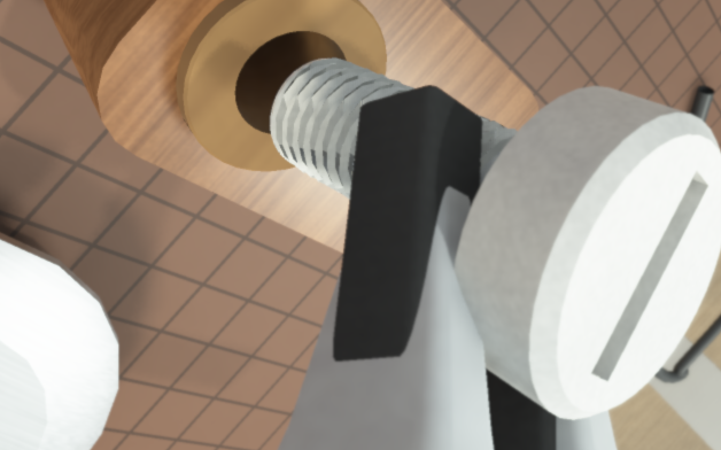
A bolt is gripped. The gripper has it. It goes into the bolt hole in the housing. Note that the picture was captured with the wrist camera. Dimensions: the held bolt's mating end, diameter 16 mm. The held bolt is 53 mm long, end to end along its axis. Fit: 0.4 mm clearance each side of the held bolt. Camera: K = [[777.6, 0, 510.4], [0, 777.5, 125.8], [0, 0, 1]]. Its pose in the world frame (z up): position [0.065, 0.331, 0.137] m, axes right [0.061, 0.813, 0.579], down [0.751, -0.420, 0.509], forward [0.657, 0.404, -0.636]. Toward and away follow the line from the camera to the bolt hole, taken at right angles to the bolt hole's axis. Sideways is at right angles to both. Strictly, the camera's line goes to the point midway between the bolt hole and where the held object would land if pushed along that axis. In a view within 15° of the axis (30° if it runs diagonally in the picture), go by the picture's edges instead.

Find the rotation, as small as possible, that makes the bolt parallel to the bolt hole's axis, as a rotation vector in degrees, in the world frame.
[13, 8, 0]

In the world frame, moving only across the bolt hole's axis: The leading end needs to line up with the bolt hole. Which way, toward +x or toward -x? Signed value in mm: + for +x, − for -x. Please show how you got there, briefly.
Move to the right ≈ -0.2 mm, along [-0.32, 0.95, 0.00]
Move away from the viewer ≈ 0.3 mm, along [0.95, 0.32, 0.00]
x: -0.2 × -0.32 + 0.3 × 0.95 = 0.3 mm
So: 0.3

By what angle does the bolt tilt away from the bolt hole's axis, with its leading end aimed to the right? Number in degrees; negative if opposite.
-15

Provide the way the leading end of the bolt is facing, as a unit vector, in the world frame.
[0.15, -0.22, -0.97]

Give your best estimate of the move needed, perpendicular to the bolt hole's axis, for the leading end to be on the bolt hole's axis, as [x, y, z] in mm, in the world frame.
[0.4, -0.1, 0.0]

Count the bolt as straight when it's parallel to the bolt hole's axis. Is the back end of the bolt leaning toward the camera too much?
Yes

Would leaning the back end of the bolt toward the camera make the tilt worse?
Yes

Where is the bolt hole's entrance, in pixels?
(293, 84)

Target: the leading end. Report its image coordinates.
(319, 112)

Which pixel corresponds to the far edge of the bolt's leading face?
(347, 144)

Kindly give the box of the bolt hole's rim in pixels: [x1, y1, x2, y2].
[235, 30, 347, 134]

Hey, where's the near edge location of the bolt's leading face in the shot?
(289, 78)

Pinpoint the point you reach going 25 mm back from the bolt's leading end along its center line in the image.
(444, 173)

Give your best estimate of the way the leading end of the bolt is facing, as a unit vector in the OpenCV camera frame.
[-0.73, -0.29, 0.62]

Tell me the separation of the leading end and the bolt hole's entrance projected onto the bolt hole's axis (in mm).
8.7

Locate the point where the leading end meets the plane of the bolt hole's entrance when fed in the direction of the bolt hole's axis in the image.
(293, 82)

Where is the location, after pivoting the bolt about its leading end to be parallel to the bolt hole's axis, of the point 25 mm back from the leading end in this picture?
(411, 221)
